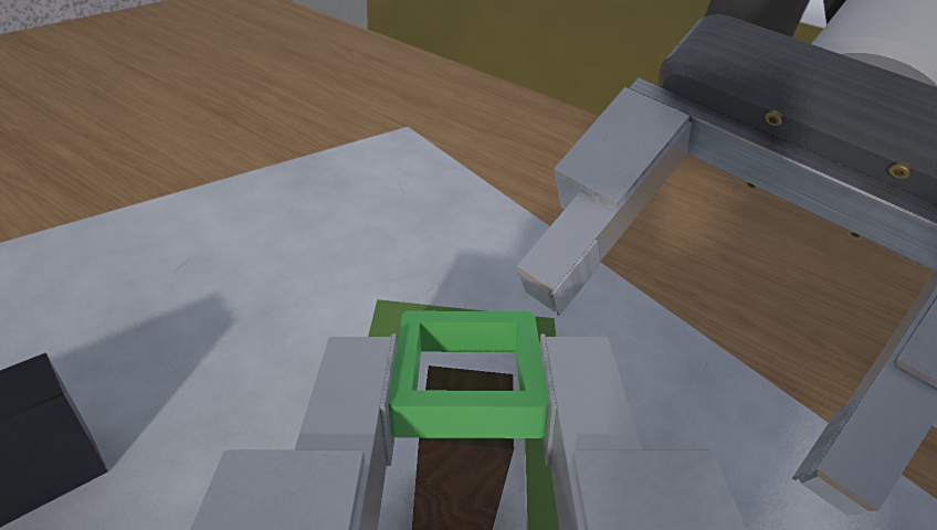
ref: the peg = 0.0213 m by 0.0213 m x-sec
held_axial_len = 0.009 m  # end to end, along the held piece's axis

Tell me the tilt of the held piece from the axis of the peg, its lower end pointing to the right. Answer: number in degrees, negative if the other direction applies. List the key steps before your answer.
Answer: Lower end at (468, 384)
10 mm back along its center line: (468, 350)
If it were straight, that would be at (472, 355)
The difference has a component of 5.1 px to the left
At about 4.6 px/mm, that's 5.1 / 4.6 = 1.1 mm
Its top leans asin(1.1 / 10) = 6° that way, so its lower end points to the right
Answer: 6
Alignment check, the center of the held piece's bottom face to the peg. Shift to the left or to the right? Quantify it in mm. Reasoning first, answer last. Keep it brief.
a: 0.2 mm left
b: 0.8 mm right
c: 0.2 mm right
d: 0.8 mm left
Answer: Lower end at (468, 384), peg at (468, 405)
Gap along the axis ≈ 7.4 mm
Pushed straight on, it lands at (465, 404)
Its miss has a component of 3.6 px to the left
Scale that way ≈ 4.24 px/mm
Offset = 3.6 / 4.24 = 0.8 mm
Answer: b
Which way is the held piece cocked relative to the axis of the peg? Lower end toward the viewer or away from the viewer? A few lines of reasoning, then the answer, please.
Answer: Lower end at (468, 384)
10 mm back along its center line: (468, 350)
If it were straight, that would be at (472, 355)
The difference has a component of 5.1 px away from the viewer
At about 3.48 px/mm, that's 5.1 / 3.48 = 1.5 mm
Its top leans asin(1.5 / 10) = 9° that way, so its lower end points toward the viewer
Answer: Toward
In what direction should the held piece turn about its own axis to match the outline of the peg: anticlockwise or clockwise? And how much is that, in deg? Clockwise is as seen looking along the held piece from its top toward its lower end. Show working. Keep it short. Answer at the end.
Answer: Across its lower end, its midline runs from (398, 384) to (538, 385)
Matched to the peg, that would run from (398, 382) to (538, 387)
So it's rolled about 2° anticlockwise
Answer: Clockwise, 2°
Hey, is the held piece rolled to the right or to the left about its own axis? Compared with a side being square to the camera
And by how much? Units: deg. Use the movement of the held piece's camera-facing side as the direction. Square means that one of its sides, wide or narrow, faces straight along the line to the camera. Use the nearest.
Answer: 0°
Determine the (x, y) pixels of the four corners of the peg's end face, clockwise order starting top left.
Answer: (428, 365), (513, 374), (514, 449), (418, 439)
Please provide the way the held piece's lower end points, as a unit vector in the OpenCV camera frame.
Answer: [-0.01, 0.86, 0.52]
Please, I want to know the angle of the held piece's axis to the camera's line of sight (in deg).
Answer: 47°
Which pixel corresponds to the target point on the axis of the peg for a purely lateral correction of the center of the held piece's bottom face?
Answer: (472, 385)
